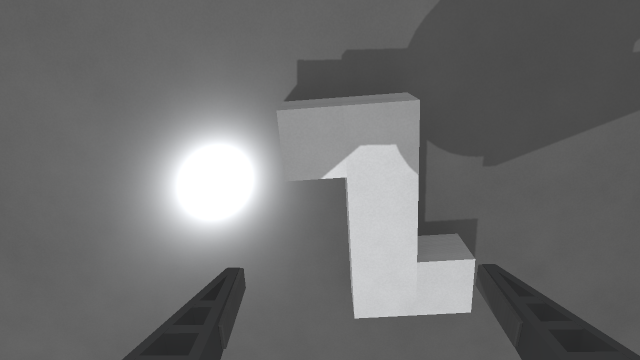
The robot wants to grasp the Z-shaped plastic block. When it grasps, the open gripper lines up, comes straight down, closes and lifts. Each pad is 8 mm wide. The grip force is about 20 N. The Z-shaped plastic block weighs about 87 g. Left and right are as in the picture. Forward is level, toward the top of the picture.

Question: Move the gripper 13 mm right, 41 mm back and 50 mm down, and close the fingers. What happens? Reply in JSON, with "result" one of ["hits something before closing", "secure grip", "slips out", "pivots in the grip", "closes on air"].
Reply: {"result": "hits something before closing"}

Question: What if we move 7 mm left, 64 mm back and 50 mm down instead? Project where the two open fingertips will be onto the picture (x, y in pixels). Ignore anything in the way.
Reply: (259, 324) and (406, 322)

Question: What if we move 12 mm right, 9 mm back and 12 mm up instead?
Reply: (276, 326) and (526, 323)
